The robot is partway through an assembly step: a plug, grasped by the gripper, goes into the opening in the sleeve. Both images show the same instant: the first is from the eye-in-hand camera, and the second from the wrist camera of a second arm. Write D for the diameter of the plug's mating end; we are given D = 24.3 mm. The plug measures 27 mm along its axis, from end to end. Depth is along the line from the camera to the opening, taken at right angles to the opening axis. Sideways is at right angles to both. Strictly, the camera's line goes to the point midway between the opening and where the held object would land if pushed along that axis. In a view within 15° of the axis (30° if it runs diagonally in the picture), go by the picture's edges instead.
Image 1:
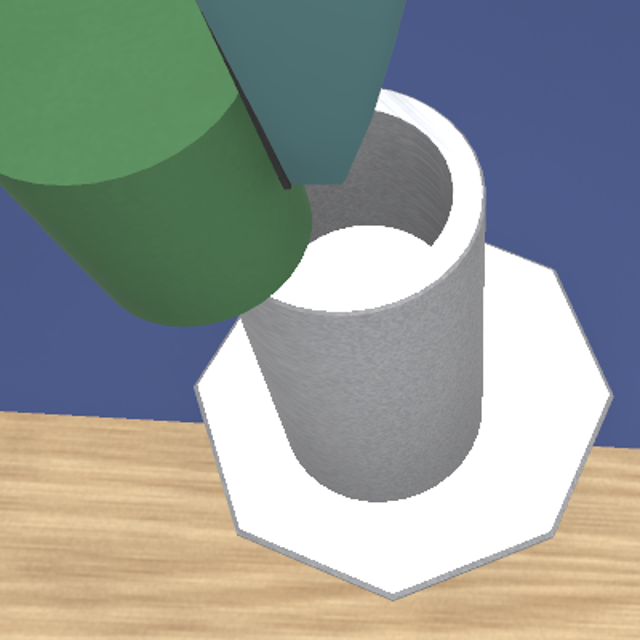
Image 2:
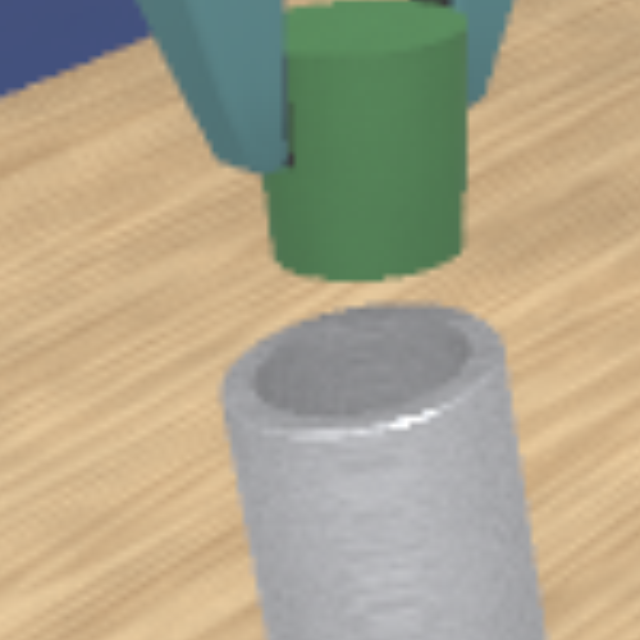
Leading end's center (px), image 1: [204, 232]
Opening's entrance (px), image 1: [346, 192]
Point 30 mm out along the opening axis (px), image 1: [315, 15]
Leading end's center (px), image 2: [369, 248]
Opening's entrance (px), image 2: [362, 364]
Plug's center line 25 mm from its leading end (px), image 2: [357, 45]
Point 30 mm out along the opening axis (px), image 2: [320, 120]
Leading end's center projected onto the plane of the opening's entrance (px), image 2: [377, 300]
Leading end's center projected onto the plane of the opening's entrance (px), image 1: [217, 264]
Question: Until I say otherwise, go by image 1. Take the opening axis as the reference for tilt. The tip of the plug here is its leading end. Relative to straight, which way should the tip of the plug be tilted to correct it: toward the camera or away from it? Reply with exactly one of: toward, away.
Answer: away
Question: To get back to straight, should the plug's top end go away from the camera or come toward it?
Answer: Toward
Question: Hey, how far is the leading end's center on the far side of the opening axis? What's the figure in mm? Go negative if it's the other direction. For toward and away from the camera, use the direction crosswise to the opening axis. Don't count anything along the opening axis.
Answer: -5.5
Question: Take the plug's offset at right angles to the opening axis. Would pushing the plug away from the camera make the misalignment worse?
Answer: No
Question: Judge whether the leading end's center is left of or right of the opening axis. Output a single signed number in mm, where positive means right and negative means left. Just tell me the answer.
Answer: -15.8
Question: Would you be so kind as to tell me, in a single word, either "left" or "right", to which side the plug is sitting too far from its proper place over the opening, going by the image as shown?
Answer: left
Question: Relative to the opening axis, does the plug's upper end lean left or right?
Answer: Left
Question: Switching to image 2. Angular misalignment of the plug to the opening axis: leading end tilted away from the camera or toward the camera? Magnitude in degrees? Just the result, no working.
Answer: Toward, 3.9°
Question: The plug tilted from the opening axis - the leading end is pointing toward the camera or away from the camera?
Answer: Toward
